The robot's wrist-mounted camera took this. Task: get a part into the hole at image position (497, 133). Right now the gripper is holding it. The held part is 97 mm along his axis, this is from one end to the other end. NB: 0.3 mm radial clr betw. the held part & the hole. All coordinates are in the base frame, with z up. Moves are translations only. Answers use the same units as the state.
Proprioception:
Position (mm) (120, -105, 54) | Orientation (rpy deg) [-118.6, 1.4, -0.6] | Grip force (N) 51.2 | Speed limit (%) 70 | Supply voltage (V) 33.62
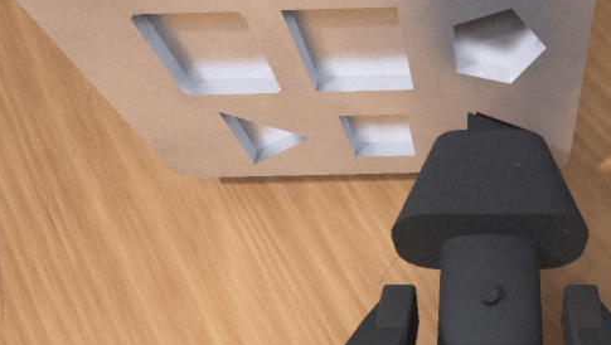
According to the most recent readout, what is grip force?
51.2 N

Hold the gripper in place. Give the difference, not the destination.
(0, 0, 0)
